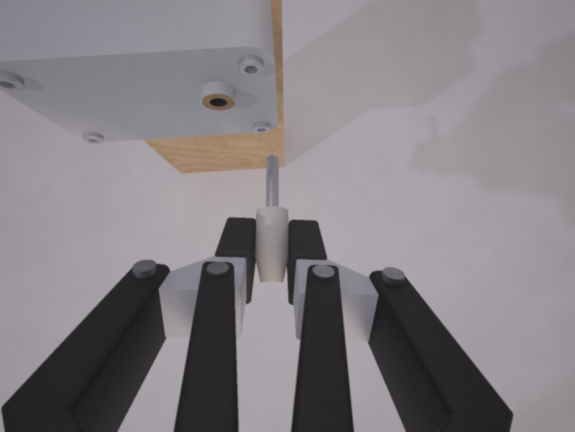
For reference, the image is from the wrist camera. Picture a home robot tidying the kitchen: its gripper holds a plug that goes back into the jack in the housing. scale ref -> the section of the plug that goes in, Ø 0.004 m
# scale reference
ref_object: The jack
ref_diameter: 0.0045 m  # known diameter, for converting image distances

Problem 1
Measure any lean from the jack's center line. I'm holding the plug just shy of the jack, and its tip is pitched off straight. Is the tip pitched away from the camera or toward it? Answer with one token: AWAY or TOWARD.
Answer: AWAY
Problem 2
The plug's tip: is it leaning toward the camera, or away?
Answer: away
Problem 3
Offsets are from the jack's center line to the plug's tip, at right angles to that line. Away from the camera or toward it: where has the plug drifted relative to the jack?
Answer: Away from it
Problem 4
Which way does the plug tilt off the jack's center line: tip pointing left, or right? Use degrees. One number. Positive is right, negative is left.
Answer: 4
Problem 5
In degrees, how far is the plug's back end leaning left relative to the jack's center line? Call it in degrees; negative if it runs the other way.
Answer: 4
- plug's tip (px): [272, 156]
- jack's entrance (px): [218, 102]
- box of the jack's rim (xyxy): [209, 97, 227, 106]
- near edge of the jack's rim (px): [217, 97]
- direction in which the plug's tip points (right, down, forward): [-0.01, -0.95, 0.30]
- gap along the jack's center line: 8.8 mm
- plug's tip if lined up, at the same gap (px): [219, 134]
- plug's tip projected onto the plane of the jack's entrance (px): [270, 130]
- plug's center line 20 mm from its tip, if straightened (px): [276, 219]
